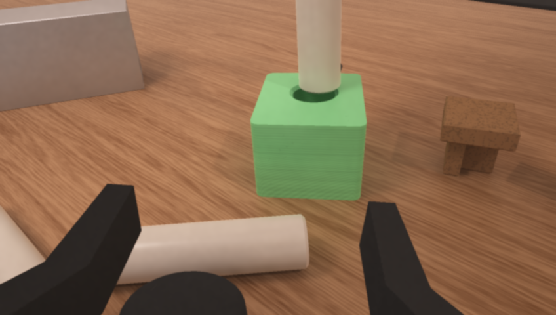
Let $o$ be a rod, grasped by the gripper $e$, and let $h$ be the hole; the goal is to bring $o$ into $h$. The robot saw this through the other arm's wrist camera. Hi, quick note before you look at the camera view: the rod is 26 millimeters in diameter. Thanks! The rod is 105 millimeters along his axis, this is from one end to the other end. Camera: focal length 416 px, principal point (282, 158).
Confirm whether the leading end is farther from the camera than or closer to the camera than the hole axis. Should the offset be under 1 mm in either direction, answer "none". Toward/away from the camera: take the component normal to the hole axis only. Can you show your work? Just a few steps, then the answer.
Leading end at (319, 86), hole at (313, 91)
Gap along the axis ≈ 1.0 mm
Pushed straight in, it lands at (319, 87)
Its miss has a component of 4.3 px farther from the camera
Scale that way ≈ 0.65 px/mm
Offset = 4.3 / 0.65 = 6.6 mm
Answer: farther
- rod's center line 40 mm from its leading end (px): (318, 21)
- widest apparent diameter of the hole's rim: 43 px
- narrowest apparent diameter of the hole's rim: 18 px
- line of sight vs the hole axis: 66°
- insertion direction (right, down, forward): [0.04, 0.84, 0.55]
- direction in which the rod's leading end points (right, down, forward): [0.06, 0.84, 0.54]
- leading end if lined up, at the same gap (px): (313, 90)
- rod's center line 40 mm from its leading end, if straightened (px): (320, 21)
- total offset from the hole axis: 7.5 mm
